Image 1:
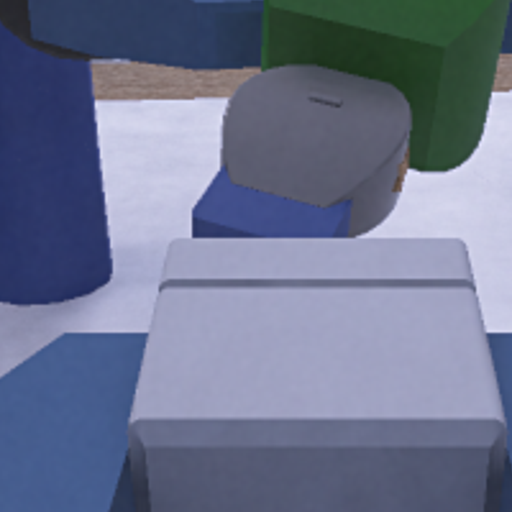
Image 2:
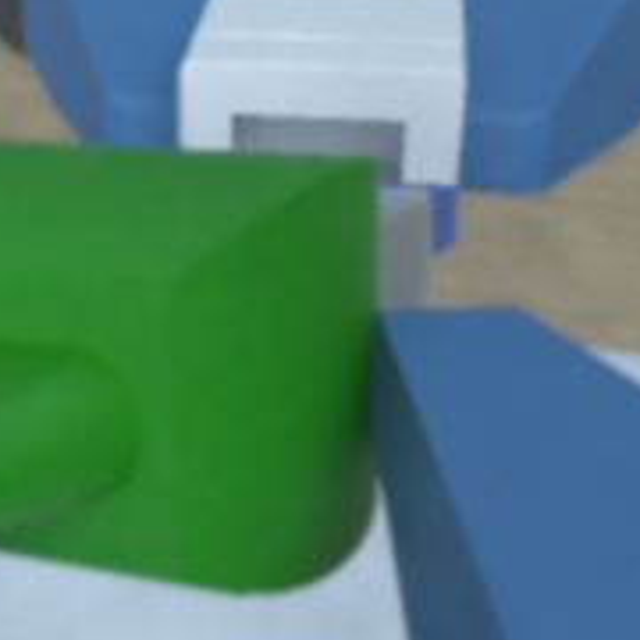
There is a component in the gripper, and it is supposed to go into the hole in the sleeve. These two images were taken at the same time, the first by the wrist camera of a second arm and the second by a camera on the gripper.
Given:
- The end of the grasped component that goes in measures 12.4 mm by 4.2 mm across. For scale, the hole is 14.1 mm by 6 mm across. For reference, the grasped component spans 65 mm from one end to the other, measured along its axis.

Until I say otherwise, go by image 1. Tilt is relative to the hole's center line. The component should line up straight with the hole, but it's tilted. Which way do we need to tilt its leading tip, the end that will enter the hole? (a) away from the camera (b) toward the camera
b
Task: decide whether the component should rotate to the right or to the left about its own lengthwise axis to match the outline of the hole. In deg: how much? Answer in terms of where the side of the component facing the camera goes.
5.8° left
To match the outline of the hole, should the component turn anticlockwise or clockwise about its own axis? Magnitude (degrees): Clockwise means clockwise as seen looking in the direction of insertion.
5.8° clockwise
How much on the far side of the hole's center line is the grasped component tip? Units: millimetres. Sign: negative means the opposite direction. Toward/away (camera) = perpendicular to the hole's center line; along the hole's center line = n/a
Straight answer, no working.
0.4
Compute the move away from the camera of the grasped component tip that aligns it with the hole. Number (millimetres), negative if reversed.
-0.4
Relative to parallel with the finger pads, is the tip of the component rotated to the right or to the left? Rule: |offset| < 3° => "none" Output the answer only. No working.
Left
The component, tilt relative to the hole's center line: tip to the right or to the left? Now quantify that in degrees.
18.3° left
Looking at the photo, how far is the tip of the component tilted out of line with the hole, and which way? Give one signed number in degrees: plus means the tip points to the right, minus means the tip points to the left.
-18.3°
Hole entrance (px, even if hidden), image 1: (317, 316)
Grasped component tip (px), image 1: (254, 251)
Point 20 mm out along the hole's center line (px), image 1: (317, 201)
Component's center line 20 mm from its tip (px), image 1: (327, 128)
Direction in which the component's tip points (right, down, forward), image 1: [-0.32, 0.64, -0.70]
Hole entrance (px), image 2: (317, 151)
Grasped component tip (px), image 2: (380, 207)
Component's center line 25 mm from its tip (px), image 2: (243, 284)
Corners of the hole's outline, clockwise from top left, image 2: (231, 113), (407, 120), (401, 189), (230, 180)
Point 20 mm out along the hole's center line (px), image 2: (298, 255)
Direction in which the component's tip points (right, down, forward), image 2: [0.50, -0.27, 0.83]
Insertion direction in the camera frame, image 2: [0.19, -0.48, 0.86]
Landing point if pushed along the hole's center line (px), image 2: (384, 155)
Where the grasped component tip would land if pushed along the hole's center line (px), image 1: (248, 317)
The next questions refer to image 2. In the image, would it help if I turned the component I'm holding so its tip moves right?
No
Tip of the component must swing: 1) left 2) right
1
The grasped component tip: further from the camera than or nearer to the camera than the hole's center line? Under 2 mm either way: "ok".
ok
